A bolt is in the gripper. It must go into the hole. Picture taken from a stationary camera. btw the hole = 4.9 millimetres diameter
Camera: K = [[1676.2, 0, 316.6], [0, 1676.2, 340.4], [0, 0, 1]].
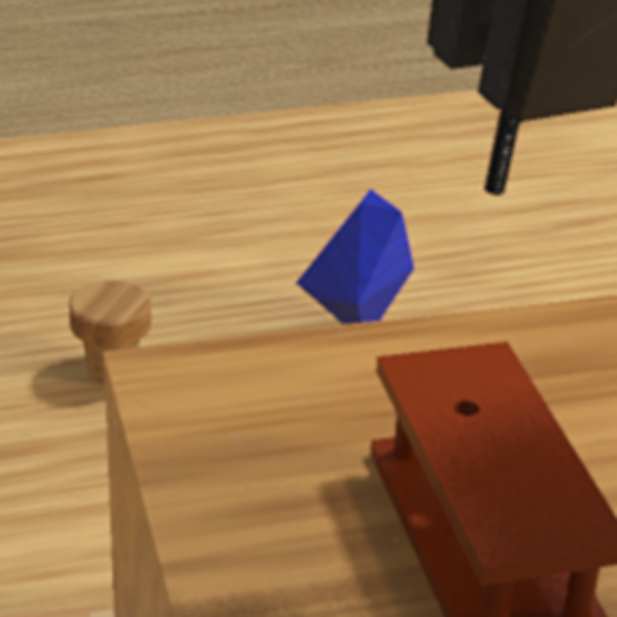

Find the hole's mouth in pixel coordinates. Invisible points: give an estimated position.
(466, 408)
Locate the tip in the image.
(494, 190)
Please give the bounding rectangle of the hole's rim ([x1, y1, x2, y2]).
[453, 400, 479, 416]
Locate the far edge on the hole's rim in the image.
(467, 400)
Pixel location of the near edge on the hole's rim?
(465, 416)
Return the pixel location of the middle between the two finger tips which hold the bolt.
(519, 73)
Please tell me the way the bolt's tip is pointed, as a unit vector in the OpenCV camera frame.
[-0.12, 0.80, 0.59]
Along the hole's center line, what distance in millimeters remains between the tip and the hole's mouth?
45.1 mm
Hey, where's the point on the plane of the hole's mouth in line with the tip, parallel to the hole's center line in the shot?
(470, 407)
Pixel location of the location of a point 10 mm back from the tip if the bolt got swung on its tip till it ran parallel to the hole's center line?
(500, 137)
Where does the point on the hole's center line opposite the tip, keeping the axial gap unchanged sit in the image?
(490, 191)
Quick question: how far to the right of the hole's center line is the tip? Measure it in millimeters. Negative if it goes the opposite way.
0.6
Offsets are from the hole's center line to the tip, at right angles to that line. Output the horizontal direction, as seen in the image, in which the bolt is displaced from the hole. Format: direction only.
right
